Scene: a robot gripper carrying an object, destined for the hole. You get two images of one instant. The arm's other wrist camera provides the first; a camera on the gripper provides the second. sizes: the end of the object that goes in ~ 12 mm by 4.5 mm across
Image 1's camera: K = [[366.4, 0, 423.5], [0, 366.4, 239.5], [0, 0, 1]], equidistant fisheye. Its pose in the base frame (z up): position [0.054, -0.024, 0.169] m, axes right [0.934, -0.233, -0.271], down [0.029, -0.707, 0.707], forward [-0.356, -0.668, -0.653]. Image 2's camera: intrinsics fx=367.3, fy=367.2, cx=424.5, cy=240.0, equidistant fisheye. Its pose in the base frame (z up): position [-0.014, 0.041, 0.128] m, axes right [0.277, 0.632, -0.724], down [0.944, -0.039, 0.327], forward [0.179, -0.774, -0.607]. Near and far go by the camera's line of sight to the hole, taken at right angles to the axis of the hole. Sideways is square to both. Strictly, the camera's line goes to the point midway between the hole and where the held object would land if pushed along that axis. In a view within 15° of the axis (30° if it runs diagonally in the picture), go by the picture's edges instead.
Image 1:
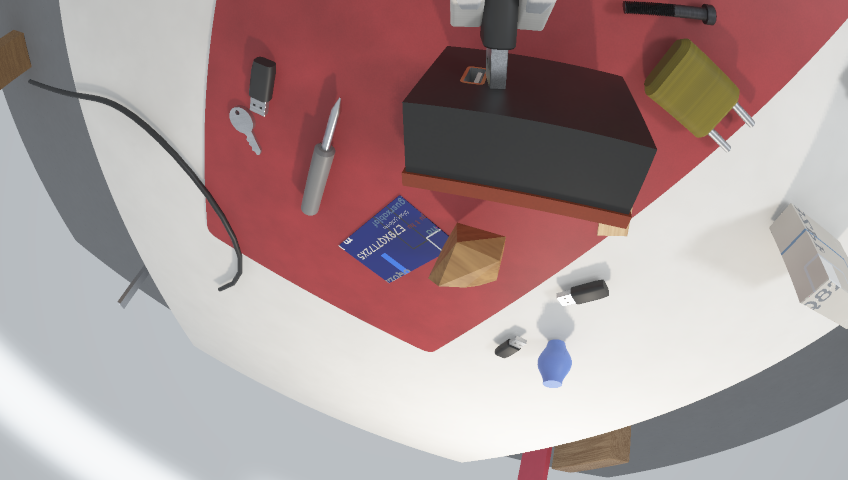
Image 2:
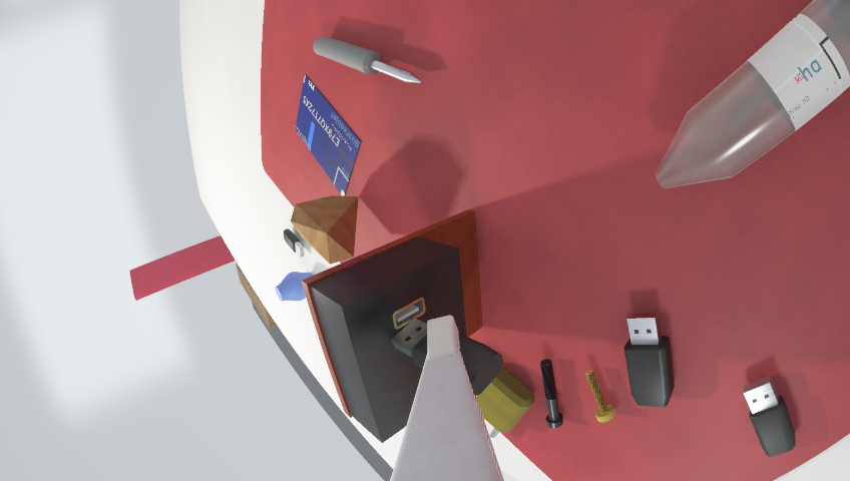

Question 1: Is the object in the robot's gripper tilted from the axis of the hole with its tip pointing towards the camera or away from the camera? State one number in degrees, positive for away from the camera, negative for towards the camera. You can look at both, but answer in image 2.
1
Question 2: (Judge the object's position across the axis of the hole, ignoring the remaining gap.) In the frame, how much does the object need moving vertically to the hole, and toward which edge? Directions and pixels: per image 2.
6.9 mm, toward the top edge
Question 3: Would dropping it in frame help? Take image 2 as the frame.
No
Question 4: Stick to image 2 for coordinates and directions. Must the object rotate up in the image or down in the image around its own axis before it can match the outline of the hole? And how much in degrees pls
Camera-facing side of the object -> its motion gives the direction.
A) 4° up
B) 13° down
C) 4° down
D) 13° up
D
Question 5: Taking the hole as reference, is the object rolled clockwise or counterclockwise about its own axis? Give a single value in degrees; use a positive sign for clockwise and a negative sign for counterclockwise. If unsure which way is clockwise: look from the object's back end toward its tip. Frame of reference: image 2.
-13
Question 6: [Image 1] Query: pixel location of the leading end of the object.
(495, 81)
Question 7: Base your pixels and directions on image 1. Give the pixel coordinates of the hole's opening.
(475, 75)
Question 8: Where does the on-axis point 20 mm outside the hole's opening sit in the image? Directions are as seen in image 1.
(479, 11)
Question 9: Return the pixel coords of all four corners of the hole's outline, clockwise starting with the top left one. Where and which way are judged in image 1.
(470, 67), (486, 69), (480, 83), (463, 81)
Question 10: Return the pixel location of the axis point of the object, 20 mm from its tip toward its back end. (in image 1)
(498, 15)
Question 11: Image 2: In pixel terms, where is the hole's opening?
(409, 313)
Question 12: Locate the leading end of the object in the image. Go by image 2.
(404, 332)
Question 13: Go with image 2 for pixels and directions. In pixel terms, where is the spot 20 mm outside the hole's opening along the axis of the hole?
(451, 333)
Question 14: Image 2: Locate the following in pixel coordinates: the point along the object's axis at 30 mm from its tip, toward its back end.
(469, 365)
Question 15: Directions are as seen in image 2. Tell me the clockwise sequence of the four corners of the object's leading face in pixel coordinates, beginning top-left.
(390, 339), (414, 317), (418, 326), (395, 348)
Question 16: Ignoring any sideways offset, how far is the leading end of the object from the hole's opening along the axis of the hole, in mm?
0.3 mm
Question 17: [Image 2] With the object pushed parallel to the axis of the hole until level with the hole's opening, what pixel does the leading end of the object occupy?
(404, 332)
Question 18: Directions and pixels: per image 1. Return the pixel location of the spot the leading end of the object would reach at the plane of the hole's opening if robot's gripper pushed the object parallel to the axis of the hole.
(495, 82)
